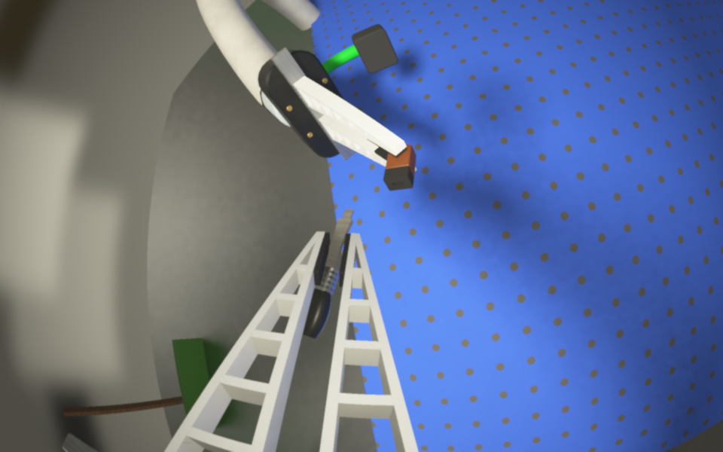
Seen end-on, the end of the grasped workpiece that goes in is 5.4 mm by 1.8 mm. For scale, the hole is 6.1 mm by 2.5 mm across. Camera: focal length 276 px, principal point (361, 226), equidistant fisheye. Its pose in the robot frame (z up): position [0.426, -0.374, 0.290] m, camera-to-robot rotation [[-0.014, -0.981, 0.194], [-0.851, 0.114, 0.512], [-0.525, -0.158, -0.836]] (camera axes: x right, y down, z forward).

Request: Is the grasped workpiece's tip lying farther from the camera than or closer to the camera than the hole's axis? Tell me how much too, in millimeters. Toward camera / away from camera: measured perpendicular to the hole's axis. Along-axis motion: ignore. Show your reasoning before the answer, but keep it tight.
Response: Leading end at (349, 209), hole at (398, 183)
Gap along the axis ≈ 14.8 mm
Pushed straight in, it lands at (355, 187)
Its miss has a component of 12.6 px farther from the camera
Scale that way ≈ 1.14 px/mm
Offset = 12.6 / 1.14 = 11.1 mm
Final answer: 11.1 mm farther
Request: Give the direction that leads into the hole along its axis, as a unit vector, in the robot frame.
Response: [0.93, -0.02, -0.36]
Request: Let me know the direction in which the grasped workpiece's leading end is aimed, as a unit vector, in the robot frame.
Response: [0.92, -0.14, -0.36]
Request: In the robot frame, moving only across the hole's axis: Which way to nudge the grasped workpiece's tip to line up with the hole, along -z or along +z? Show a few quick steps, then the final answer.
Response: Move right ≈ 21.9 mm, along [-0.22, -0.82, -0.53]
Move farther from the camera ≈ -11.0 mm, along [-0.29, 0.57, -0.77]
z: 21.9 × -0.53 + -11.0 × -0.77 = -3.1 mm
Final answer: -z
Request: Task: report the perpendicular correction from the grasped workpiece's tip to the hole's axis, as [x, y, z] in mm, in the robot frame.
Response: [-1.6, -24.3, -3.1]
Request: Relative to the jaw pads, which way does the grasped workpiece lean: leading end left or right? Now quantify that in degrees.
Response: 14° right
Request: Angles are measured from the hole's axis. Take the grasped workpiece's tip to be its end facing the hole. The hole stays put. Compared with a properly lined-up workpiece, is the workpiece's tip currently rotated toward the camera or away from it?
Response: The tip is rotated 4° toward the camera.
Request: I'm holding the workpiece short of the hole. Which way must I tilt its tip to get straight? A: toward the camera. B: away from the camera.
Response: B
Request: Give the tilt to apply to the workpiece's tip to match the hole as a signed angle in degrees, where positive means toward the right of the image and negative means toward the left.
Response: -6°
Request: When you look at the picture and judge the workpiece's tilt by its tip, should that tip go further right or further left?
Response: The tip should go further left.
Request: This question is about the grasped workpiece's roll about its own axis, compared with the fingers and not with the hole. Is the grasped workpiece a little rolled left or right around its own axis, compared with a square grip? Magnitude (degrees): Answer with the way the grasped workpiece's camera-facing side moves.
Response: Hard to tell from this view: probably between 41° left and 5° left. I'd look again from closer, or from another side.
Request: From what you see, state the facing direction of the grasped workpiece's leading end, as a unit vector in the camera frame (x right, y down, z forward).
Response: [0.29, -0.86, 0.41]
